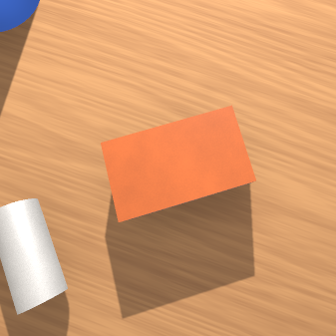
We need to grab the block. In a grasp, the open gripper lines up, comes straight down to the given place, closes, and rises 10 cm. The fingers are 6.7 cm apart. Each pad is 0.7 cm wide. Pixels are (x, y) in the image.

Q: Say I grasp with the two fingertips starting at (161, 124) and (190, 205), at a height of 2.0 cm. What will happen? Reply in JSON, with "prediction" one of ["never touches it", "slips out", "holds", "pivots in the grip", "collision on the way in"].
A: {"prediction": "holds"}
